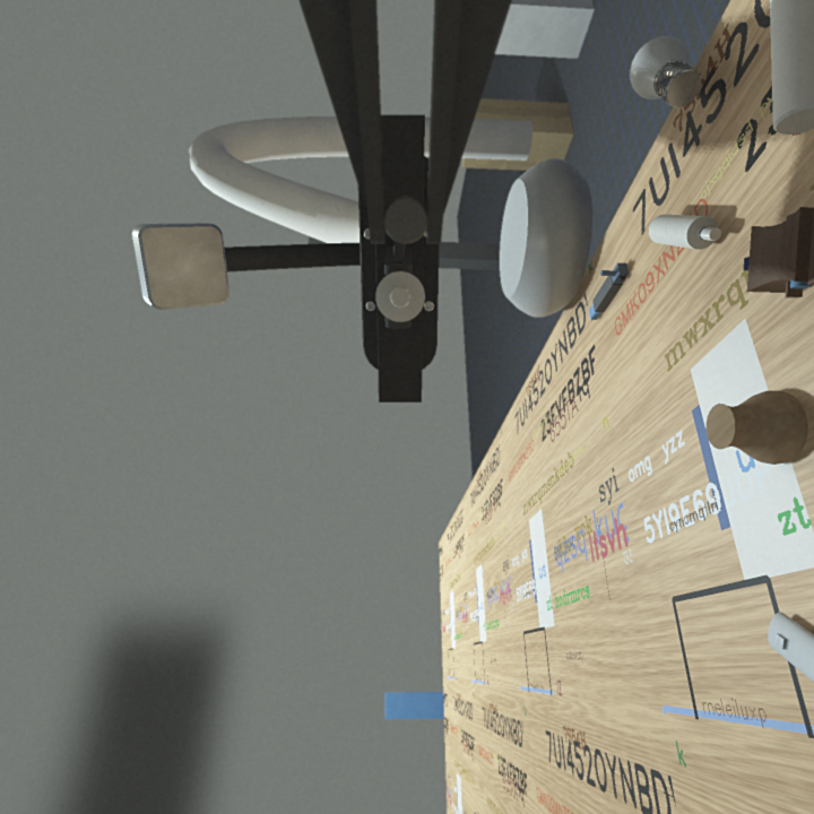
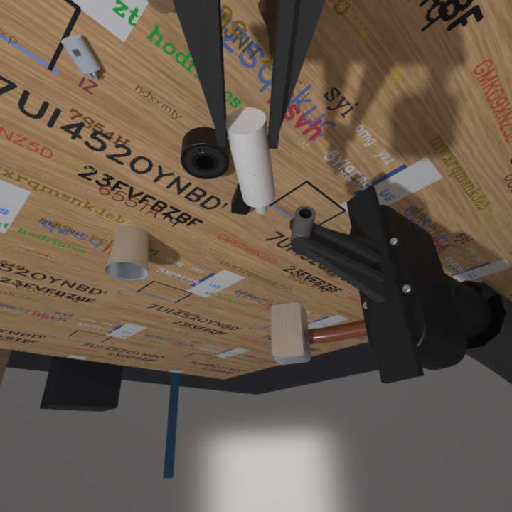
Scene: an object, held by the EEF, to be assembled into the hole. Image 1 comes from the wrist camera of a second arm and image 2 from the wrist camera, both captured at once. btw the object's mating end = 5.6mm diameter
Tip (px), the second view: [261, 209]
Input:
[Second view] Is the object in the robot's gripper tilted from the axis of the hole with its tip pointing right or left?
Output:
Right
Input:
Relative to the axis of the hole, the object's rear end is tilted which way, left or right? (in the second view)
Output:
Left
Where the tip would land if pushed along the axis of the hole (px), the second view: [261, 215]
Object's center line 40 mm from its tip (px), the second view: [249, 142]
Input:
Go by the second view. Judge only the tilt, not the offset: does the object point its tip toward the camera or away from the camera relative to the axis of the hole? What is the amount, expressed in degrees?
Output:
Away, 2°
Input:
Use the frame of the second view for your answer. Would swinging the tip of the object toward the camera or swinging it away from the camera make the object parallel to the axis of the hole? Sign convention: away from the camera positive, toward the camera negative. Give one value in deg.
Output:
-2
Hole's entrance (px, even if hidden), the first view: [405, 216]
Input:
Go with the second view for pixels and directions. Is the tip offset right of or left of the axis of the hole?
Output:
Left
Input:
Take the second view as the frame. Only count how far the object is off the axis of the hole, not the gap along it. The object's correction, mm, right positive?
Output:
21.2 mm
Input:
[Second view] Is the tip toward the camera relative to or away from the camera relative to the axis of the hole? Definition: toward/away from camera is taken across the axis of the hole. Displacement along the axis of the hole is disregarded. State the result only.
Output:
Toward
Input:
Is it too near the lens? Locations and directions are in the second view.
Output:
Yes
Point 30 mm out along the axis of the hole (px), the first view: [405, 212]
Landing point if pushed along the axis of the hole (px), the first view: [400, 299]
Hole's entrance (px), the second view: [305, 213]
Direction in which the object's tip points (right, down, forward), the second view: [0.14, 0.52, 0.84]
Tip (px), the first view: [400, 297]
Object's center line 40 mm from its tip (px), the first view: [400, 296]
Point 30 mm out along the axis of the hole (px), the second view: [316, 167]
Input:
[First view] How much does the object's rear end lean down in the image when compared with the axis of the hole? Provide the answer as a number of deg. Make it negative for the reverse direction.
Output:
9
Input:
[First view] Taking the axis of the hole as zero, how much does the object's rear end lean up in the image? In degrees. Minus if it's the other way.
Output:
-9
